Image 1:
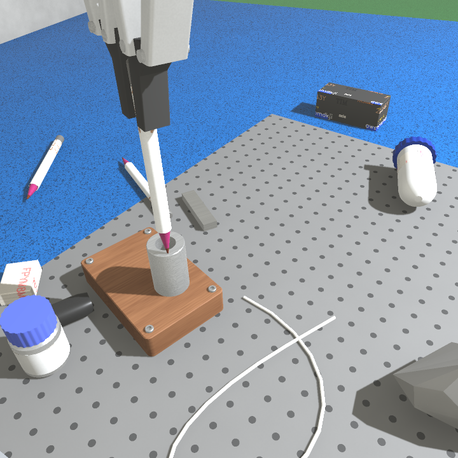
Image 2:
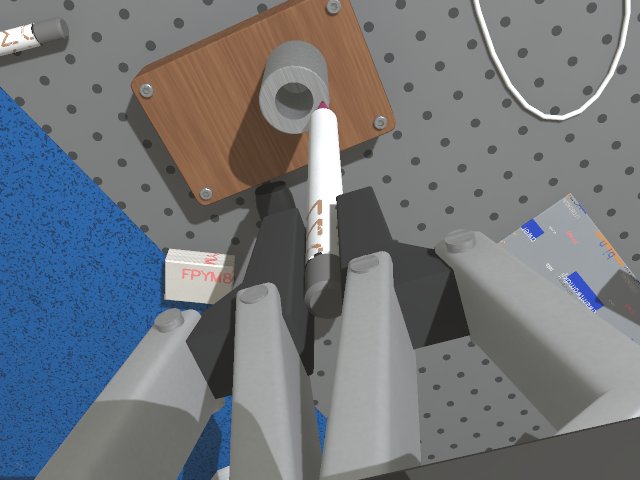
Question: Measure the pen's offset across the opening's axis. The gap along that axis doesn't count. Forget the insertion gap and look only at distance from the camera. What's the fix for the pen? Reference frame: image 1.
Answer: Move it away from the camera.
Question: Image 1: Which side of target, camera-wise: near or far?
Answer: Near.
